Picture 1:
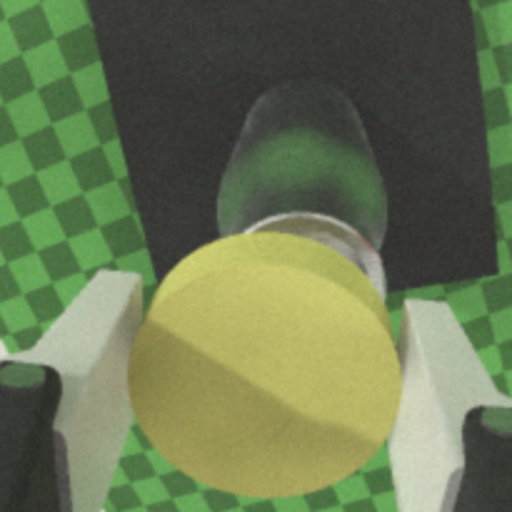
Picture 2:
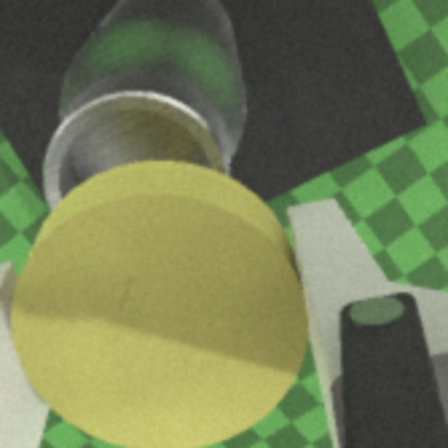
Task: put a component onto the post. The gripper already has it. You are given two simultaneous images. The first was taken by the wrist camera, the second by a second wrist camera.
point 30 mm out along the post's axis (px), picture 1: (299, 379)
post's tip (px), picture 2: (135, 184)
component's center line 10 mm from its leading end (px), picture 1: (264, 385)
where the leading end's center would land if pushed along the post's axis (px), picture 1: (275, 268)
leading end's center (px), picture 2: (162, 288)
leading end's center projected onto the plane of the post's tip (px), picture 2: (171, 204)
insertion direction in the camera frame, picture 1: [0.00, -0.40, 0.92]
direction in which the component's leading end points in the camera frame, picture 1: [0.00, -0.40, 0.92]
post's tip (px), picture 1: (301, 294)
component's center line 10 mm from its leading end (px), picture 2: (159, 327)
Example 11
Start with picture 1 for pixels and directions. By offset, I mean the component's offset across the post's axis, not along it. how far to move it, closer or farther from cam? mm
farther, 4.9 mm
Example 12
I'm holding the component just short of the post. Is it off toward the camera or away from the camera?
It's off toward the camera.
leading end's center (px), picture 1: (268, 348)
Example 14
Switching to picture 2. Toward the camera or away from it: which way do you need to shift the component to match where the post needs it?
Toward
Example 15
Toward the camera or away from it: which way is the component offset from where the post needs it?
Away
